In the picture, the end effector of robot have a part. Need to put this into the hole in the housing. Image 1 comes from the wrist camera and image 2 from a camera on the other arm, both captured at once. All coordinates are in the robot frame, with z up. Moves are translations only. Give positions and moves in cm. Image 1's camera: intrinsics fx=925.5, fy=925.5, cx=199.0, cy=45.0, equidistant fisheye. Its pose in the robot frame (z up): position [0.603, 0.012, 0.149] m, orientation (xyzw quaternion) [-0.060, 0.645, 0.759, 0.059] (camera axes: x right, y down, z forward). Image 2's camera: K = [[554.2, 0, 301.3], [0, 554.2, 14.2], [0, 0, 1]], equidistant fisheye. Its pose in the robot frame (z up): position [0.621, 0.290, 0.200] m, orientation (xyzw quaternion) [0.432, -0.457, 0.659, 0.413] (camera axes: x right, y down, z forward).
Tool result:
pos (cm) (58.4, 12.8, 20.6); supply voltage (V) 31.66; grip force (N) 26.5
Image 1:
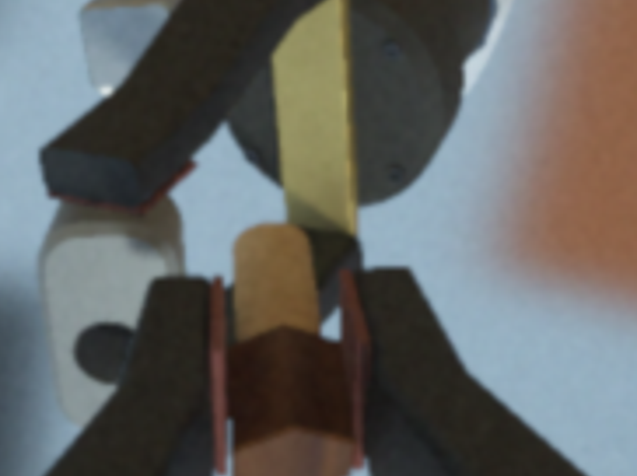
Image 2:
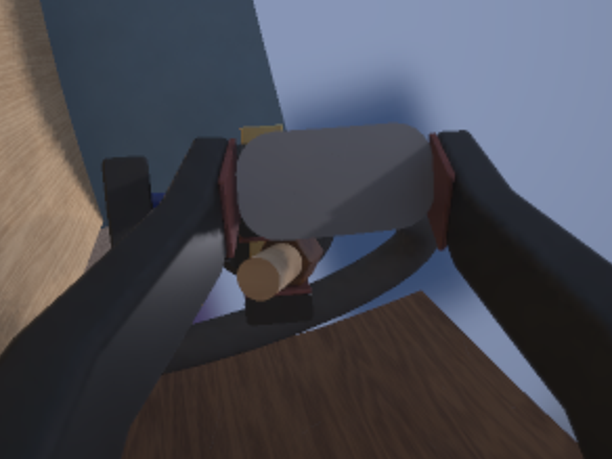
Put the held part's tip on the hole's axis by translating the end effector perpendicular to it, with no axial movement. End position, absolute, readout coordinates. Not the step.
(60.6, 13.0, 23.3)
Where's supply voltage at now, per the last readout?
31.66 V
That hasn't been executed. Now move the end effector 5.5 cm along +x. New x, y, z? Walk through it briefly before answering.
Now at (58.4, 12.8, 20.6)
Move by (5.5, 0.0, 0.0)
x: 58.4 + 5.5 = 63.9
y: 12.8 + 0.0 = 12.8
z: 20.6 + 0.0 = 20.6
Answer: (63.9, 12.8, 20.6)
